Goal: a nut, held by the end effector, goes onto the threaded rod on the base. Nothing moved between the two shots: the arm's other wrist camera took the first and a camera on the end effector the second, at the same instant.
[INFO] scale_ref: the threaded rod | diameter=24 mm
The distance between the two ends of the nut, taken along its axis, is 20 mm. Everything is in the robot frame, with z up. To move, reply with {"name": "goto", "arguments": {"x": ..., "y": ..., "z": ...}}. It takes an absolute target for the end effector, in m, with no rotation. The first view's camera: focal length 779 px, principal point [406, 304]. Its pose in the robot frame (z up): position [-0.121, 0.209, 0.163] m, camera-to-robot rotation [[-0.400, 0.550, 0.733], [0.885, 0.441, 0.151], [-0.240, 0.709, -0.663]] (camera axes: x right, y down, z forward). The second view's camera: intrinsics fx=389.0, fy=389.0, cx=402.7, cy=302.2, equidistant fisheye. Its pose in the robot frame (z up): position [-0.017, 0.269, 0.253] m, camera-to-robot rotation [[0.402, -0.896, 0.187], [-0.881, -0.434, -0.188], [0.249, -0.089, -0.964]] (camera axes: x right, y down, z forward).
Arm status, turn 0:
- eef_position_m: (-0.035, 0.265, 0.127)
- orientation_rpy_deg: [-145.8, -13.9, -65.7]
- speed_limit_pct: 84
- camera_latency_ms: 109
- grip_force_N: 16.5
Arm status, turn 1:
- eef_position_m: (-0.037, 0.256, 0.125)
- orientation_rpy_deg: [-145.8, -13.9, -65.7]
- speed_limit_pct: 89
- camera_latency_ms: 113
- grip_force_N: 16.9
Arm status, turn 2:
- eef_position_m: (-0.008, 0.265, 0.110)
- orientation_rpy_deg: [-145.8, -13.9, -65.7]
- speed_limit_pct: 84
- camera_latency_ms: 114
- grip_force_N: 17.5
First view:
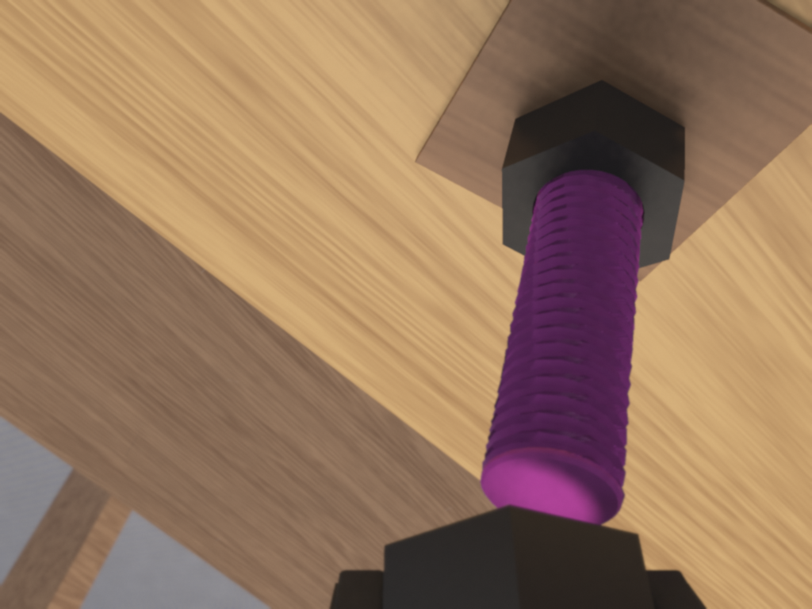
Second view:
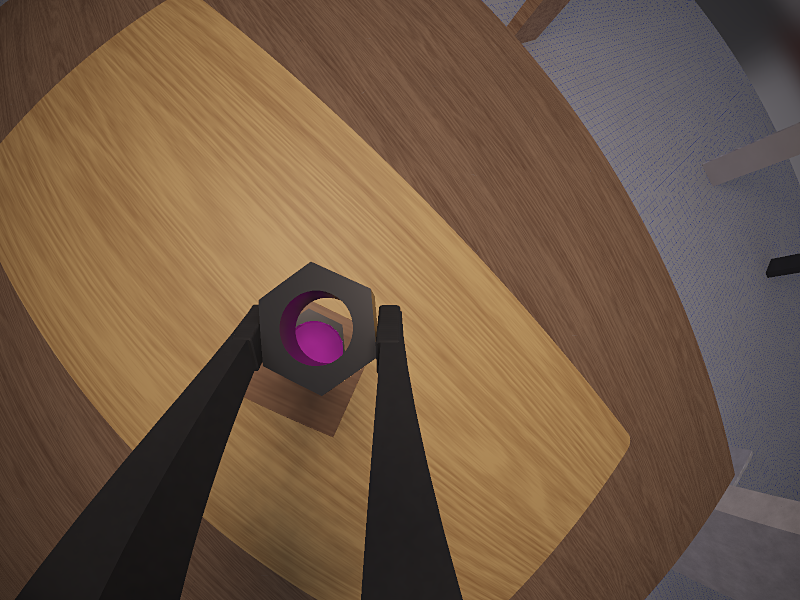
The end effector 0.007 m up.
{"name": "goto", "arguments": {"x": -0.008, "y": 0.265, "z": 0.117}}

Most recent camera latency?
114 ms
